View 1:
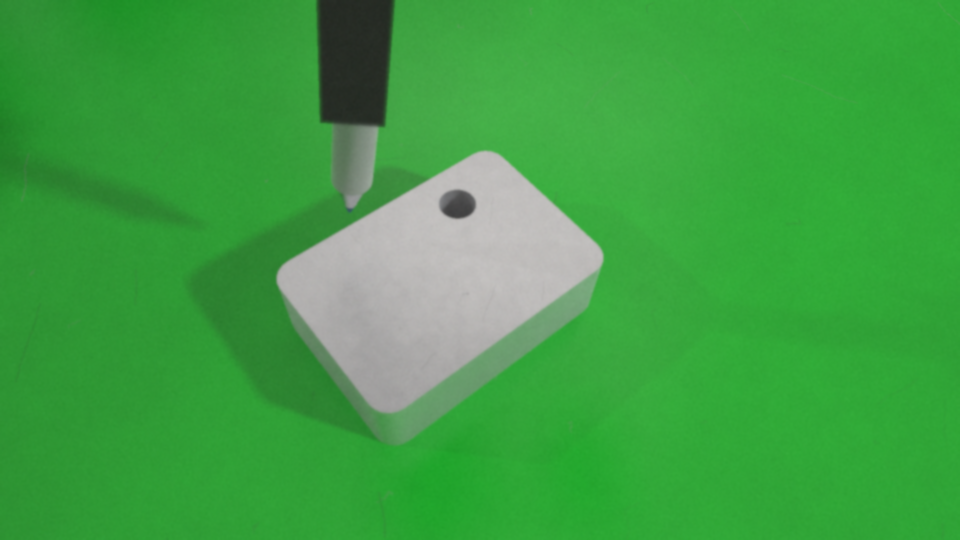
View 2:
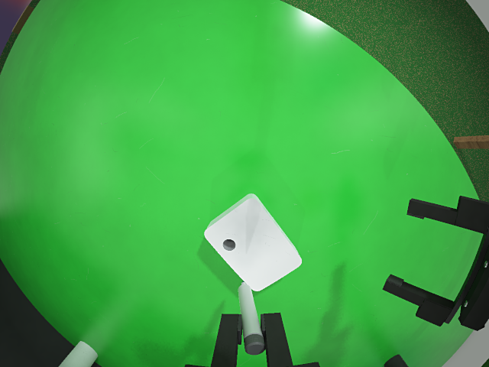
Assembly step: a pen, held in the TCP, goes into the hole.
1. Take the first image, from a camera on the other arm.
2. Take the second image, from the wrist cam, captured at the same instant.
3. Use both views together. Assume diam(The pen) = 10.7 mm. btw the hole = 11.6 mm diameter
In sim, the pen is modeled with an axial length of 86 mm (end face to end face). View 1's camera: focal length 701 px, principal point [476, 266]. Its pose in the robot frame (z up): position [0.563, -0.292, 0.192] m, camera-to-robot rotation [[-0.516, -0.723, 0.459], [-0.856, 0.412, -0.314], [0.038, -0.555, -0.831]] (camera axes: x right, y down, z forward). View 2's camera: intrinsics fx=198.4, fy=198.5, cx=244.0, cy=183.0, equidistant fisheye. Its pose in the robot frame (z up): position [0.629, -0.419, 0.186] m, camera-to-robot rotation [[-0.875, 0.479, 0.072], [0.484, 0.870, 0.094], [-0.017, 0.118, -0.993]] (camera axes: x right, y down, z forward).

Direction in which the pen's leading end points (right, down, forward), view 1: [-0.19, 0.47, 0.86]
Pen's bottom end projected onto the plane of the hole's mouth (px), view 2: [243, 274]
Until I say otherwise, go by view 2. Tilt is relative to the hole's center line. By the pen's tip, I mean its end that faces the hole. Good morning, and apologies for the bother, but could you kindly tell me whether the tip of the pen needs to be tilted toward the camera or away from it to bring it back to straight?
Toward
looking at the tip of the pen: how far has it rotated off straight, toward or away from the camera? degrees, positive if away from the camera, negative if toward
+9°
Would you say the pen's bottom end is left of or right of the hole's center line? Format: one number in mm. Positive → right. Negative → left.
+16.0
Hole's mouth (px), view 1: [457, 204]
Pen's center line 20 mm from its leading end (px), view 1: [352, 168]
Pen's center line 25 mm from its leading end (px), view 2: [245, 295]
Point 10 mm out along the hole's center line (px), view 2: [228, 249]
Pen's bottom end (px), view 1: [349, 210]
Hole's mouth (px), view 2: [229, 245]
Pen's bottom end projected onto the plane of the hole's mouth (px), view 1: [354, 238]
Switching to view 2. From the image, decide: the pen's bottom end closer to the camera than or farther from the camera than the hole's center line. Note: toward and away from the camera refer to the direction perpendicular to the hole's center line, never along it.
Farther
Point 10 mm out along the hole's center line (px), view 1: [457, 182]
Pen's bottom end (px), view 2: [243, 281]
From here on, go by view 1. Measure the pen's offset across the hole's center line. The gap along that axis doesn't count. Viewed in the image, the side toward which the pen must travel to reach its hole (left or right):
Right
